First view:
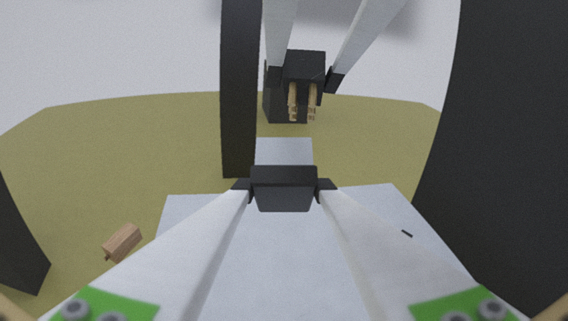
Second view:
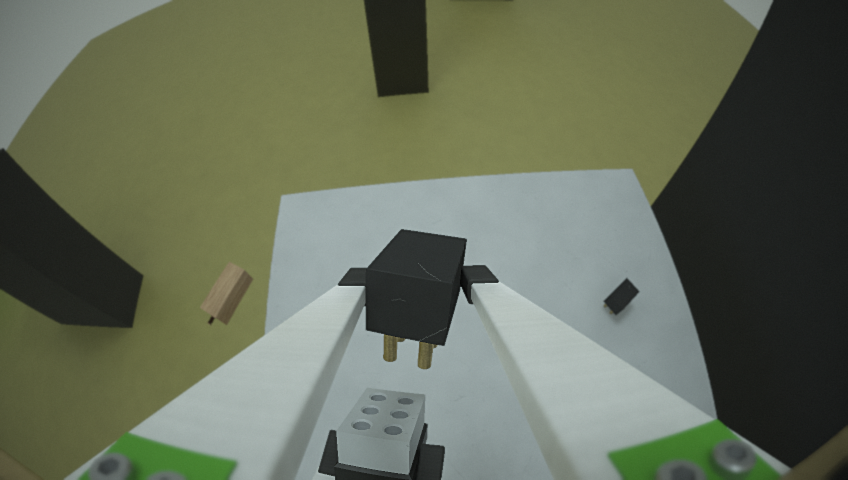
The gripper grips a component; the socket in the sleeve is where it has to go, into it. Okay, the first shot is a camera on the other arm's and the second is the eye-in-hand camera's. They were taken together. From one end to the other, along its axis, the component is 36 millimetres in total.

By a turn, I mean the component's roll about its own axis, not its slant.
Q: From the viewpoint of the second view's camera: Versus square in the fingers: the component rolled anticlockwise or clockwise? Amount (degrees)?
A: 14° clockwise

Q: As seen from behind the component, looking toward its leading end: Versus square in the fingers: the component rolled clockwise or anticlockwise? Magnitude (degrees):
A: 14° clockwise

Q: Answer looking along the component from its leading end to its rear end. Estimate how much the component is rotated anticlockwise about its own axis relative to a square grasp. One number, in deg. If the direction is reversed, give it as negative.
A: 14

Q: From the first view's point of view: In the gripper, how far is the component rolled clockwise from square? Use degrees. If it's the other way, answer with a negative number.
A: -14
